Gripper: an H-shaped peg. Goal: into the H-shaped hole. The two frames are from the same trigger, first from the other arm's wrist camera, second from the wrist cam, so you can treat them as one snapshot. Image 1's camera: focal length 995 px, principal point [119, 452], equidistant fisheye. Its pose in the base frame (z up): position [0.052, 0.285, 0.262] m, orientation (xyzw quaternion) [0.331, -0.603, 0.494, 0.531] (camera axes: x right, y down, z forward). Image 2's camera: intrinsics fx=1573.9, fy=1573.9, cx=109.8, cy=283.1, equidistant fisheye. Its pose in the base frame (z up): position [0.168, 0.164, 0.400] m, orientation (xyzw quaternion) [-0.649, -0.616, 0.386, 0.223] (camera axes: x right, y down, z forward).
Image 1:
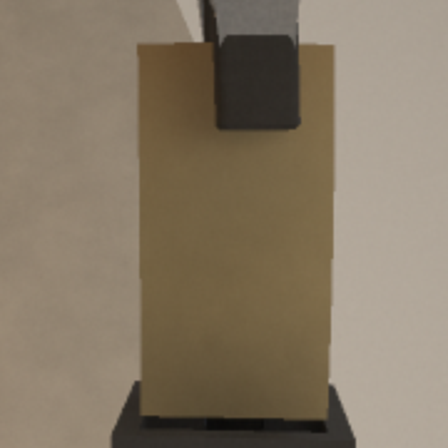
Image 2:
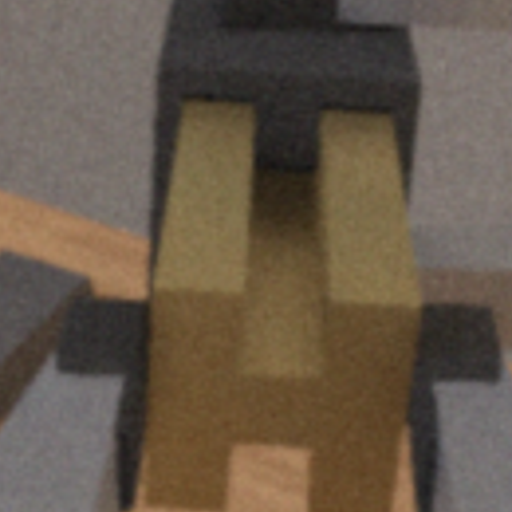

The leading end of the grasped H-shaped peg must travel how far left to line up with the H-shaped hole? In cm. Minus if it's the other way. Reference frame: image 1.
0.01
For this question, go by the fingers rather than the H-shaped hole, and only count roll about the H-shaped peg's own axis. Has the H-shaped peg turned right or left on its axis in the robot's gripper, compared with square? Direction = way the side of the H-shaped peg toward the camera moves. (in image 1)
Left
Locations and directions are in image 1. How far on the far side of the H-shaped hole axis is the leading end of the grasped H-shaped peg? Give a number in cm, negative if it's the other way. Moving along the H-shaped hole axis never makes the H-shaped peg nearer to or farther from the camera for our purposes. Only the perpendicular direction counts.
0.00
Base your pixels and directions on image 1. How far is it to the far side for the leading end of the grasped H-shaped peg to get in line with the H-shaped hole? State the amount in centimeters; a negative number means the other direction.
0.00
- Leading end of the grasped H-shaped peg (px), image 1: [234, 395]
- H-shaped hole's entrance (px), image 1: [234, 406]
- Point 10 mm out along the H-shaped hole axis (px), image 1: [235, 338]
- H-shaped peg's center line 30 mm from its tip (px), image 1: [236, 184]
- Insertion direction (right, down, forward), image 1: [0.01, 0.96, 0.30]
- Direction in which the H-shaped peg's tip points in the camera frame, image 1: [0.01, 0.95, 0.30]
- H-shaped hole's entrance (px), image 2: [280, 195]
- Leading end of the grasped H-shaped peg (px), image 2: [280, 201]
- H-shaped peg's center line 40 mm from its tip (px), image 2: [277, 367]
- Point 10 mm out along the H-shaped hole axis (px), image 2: [279, 230]
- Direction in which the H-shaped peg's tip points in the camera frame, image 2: [0.10, -0.46, 0.88]
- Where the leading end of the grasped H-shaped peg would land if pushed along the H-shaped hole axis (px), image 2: [280, 195]
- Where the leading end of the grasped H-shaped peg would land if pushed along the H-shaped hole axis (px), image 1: [234, 406]
